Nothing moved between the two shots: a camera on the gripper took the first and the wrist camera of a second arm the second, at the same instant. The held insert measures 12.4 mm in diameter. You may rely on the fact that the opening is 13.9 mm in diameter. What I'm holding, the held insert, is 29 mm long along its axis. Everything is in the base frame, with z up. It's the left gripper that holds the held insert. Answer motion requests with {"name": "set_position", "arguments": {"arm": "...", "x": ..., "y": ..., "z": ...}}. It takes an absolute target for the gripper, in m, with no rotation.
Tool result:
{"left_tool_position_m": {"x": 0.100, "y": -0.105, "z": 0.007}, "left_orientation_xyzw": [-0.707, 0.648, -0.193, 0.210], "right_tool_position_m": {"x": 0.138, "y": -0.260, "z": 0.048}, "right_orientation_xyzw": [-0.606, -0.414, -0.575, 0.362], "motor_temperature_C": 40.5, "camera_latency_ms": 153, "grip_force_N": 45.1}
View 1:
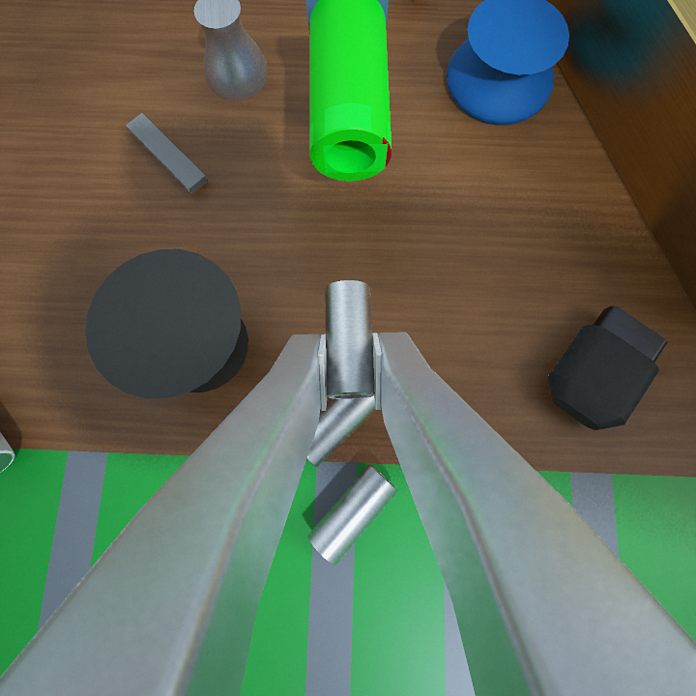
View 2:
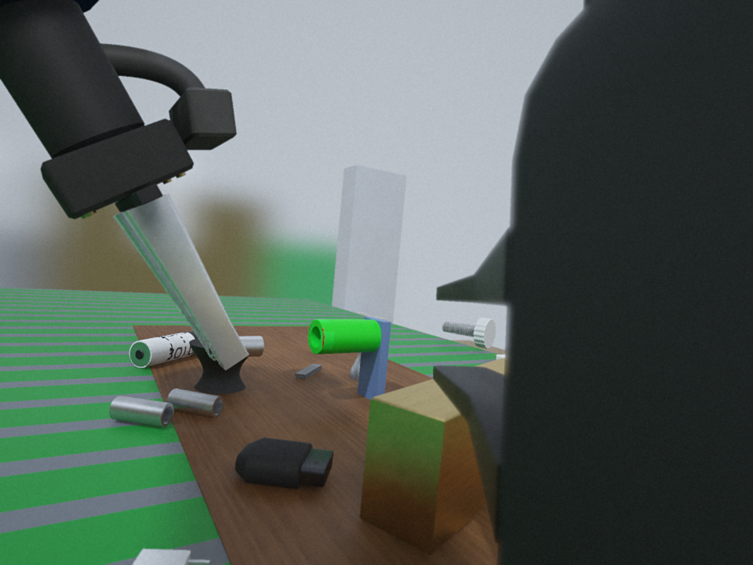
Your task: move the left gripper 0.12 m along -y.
{"name": "set_position", "arguments": {"arm": "left", "x": 0.100, "y": -0.225, "z": 0.007}}
